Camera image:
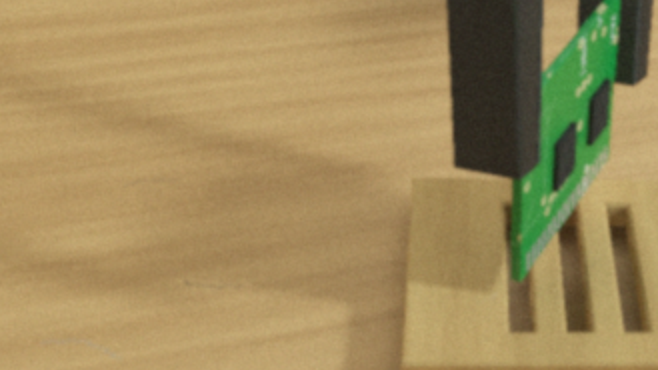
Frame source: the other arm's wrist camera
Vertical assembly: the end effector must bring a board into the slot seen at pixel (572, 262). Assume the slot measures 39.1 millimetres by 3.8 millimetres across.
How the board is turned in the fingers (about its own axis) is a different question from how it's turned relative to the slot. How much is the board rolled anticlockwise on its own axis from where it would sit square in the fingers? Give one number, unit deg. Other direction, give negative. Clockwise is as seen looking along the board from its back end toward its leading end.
1
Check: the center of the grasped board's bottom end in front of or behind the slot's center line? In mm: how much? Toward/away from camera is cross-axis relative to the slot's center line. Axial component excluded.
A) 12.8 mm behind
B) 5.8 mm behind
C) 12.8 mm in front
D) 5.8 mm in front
B
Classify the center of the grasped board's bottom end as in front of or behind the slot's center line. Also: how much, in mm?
behind, 5.8 mm
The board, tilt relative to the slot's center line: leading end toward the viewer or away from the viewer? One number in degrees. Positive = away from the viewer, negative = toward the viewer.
7
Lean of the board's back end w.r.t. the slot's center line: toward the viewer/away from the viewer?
toward
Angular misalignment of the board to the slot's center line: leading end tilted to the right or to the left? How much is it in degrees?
0°
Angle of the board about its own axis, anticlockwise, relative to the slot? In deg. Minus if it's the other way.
-26
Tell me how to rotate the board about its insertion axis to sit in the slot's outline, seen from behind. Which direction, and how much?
Counterclockwise, 26 degrees
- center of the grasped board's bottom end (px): [562, 217]
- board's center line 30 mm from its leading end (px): [569, 53]
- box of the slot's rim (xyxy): [555, 203, 591, 330]
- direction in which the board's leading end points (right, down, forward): [-0.07, 0.71, 0.70]
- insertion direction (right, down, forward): [-0.06, 0.79, 0.60]
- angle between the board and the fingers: 13°
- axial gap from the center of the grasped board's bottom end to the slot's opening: 5.0 mm
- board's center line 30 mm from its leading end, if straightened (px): [568, 41]
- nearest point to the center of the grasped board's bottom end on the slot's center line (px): [573, 235]
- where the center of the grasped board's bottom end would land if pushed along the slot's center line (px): [561, 243]
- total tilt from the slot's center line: 7°
